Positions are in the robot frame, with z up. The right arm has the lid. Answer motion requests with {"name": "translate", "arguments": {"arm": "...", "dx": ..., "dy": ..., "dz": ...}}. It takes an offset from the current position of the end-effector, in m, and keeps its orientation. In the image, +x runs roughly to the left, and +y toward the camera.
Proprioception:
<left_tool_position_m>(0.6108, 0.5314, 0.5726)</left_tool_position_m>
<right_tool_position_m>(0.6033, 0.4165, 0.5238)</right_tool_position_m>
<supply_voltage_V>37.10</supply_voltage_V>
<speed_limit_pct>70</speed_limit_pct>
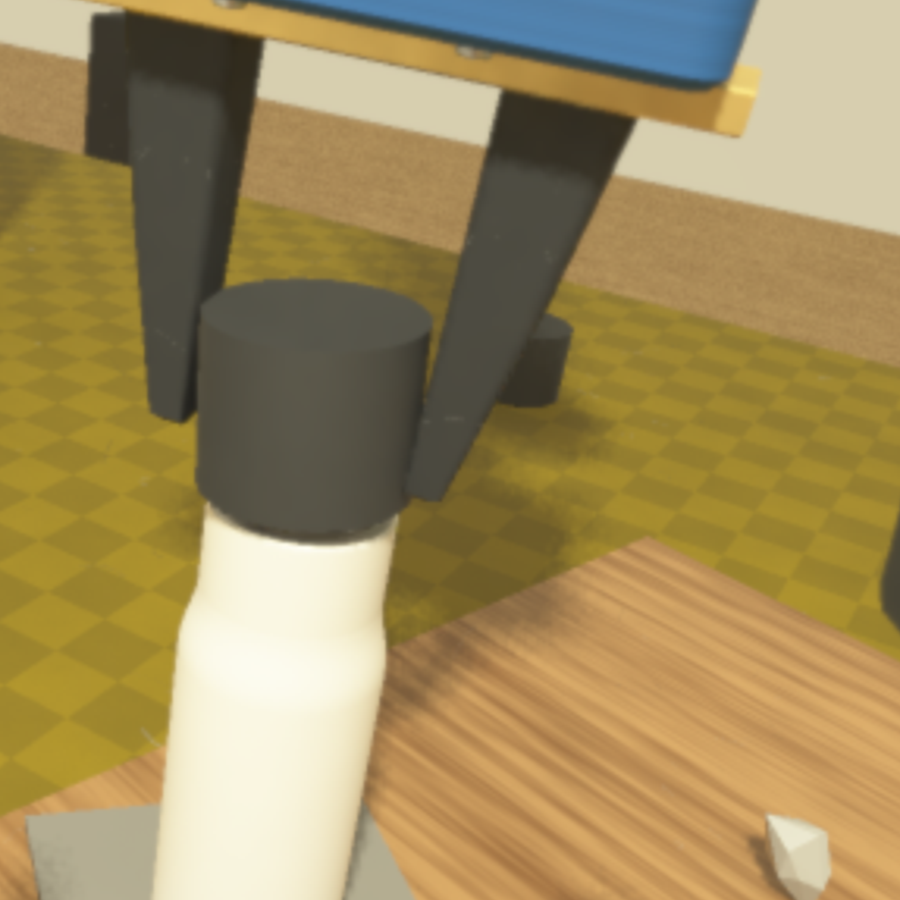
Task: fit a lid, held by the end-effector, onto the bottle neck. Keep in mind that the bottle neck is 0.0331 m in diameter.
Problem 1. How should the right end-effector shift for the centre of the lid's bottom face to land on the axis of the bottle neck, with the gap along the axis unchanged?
{"name": "translate", "arguments": {"arm": "right", "dx": -0.0004, "dy": -0.0015, "dz": 0.0000}}
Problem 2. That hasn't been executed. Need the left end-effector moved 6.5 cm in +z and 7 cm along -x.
{"name": "translate", "arguments": {"arm": "left", "dx": -0.0700, "dy": 0.0000, "dz": 0.0650}}
